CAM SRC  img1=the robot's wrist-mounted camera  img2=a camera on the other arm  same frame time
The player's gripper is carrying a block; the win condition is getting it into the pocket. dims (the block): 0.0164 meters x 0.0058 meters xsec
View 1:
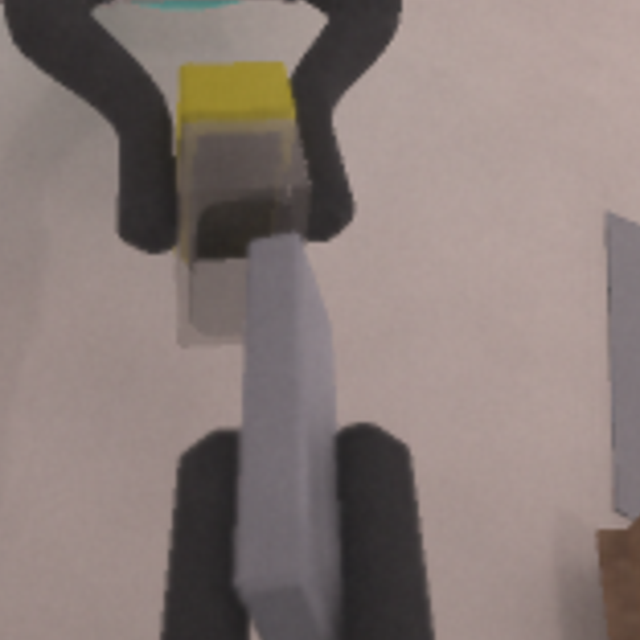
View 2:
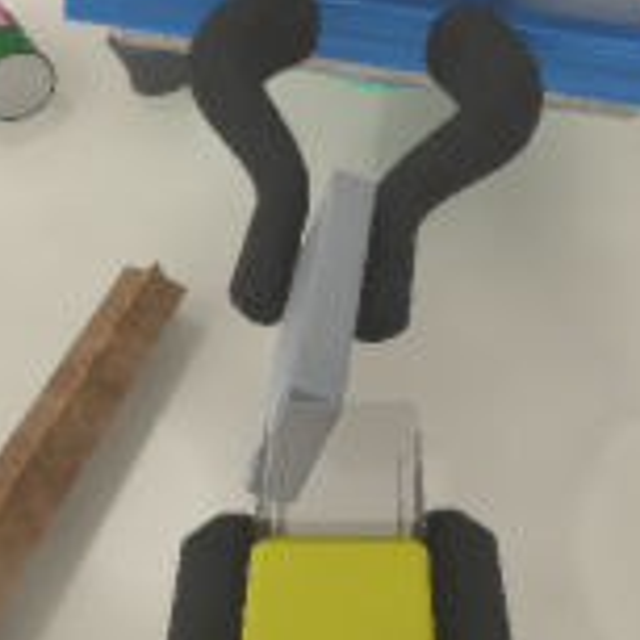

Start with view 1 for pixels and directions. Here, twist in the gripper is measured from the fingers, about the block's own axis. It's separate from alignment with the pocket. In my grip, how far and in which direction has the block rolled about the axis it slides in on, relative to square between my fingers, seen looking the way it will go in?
13° counterclockwise
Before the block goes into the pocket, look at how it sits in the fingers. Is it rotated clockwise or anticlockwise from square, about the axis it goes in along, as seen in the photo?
It's rotated anticlockwise from square.
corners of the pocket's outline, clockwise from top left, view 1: (197, 201), (296, 197), (281, 331), (190, 338)
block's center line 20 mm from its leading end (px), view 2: (320, 298)
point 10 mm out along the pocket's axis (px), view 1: (249, 348)
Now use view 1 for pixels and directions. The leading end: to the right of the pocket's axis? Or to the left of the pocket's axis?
right
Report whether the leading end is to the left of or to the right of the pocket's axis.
right
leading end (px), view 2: (289, 454)
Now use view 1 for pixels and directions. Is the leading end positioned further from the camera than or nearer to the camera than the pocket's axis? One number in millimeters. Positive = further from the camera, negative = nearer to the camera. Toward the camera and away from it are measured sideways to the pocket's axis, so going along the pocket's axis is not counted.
-0.2
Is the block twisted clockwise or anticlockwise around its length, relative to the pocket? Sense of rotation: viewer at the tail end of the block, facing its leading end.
anticlockwise
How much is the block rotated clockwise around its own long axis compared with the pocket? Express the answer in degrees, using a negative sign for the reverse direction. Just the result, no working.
-19
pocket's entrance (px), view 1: (241, 270)
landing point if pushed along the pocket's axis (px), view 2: (287, 484)
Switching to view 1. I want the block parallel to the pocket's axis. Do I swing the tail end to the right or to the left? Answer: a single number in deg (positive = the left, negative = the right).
-7
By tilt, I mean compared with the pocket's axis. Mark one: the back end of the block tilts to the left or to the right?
left
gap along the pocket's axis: 3.1 mm
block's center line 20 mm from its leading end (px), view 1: (293, 464)
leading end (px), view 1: (291, 284)
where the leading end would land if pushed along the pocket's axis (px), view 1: (287, 261)
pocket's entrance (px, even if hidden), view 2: (342, 491)
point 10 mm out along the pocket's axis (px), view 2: (343, 401)
